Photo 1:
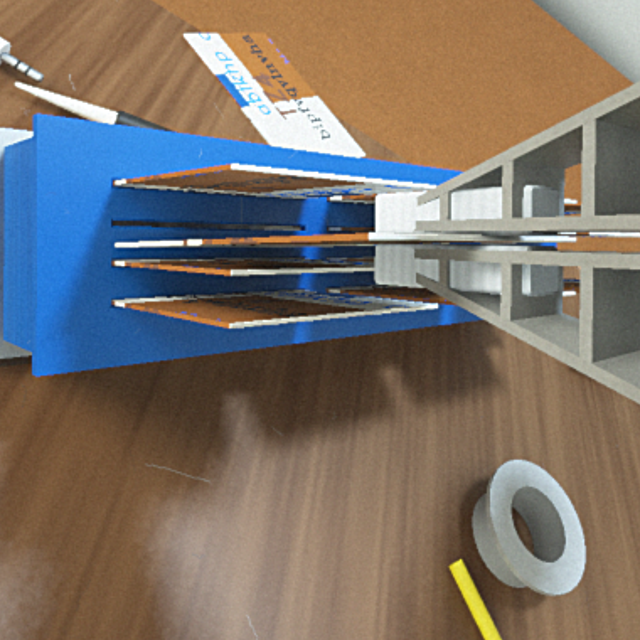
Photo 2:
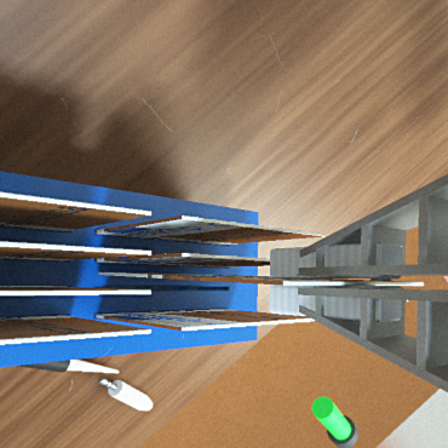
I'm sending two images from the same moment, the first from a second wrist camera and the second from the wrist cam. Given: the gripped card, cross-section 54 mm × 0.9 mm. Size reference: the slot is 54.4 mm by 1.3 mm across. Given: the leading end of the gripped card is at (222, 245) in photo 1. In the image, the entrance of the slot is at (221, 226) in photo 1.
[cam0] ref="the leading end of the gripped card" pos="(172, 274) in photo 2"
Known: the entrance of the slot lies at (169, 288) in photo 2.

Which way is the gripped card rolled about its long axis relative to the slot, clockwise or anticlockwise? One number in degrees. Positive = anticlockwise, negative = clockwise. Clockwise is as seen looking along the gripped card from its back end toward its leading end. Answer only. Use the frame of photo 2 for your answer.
0
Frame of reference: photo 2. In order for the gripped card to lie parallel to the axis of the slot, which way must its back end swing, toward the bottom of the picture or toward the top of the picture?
up
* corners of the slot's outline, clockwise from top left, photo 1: (117, 220), (303, 226), (303, 230), (117, 226)
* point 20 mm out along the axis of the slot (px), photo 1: (264, 225)
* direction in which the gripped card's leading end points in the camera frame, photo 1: [-0.71, 0.00, 0.70]
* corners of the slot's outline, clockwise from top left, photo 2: (98, 286), (226, 286), (226, 289), (98, 290)
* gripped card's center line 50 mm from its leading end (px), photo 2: (263, 278)
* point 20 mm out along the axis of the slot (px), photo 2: (200, 289)
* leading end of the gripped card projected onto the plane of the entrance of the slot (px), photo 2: (170, 274)
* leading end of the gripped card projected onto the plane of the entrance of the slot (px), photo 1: (220, 245)
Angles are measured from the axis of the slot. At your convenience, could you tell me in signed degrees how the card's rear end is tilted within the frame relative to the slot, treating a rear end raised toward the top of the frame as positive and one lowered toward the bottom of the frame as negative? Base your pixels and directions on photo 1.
+2°
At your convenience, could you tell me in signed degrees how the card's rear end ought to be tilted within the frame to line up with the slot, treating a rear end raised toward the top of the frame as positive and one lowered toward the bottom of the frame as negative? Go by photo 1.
-2°
